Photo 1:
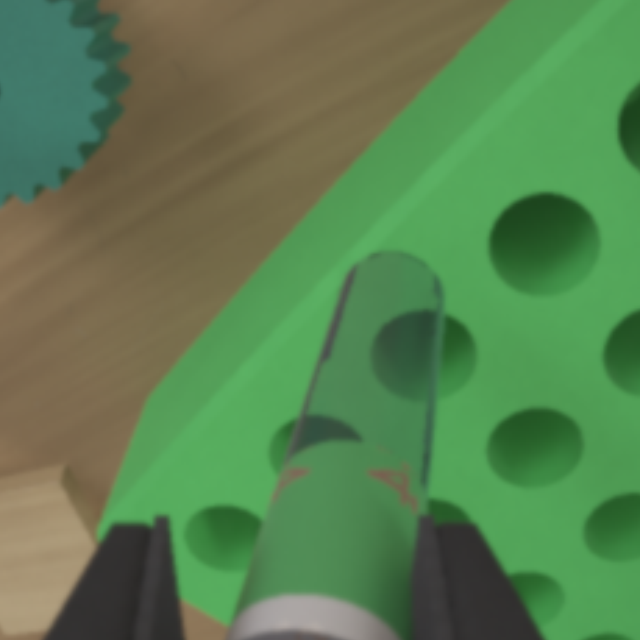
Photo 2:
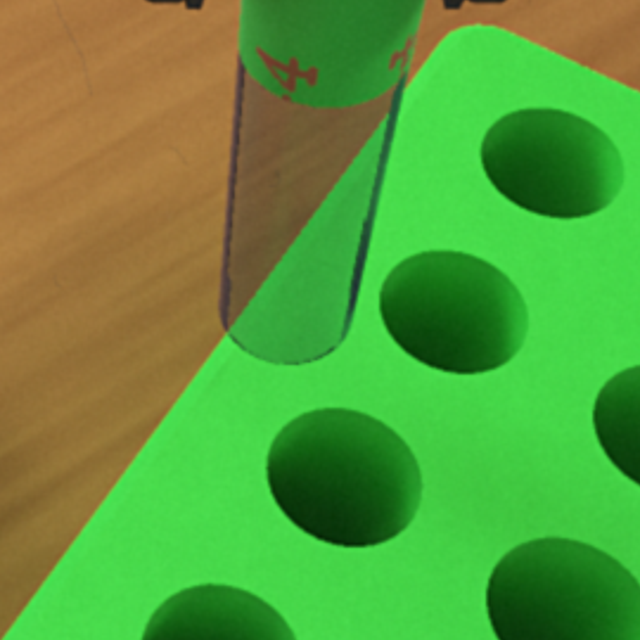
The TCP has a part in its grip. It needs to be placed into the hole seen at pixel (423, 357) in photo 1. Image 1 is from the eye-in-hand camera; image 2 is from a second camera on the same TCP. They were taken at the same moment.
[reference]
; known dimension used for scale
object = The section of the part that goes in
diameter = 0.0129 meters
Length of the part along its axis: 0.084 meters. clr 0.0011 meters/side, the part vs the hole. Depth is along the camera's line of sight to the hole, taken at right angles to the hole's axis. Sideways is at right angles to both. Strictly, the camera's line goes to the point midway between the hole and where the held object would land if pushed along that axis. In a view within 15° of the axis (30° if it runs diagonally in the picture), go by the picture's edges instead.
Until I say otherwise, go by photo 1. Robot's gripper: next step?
Tilt the part's back end 5° right, pivoting on its tip. Move the part 3.6 mm right and 14.2 mm to the far side. Then guide it straight in.
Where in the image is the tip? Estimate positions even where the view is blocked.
(393, 296)
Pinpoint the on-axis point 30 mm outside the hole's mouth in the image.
(432, 491)
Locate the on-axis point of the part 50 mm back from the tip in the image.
(335, 571)
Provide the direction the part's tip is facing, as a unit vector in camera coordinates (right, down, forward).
[0.18, -0.63, 0.76]
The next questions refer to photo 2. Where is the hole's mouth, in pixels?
(343, 475)
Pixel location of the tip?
(284, 312)
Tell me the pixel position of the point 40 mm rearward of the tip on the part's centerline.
(322, 55)
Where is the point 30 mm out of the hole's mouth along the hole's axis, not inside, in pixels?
(418, 331)
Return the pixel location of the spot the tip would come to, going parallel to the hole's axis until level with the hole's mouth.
(269, 355)
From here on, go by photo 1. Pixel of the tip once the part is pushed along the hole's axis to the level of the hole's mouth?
(392, 265)
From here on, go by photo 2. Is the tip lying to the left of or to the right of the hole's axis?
left
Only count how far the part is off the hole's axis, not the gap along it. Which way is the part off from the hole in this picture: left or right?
left
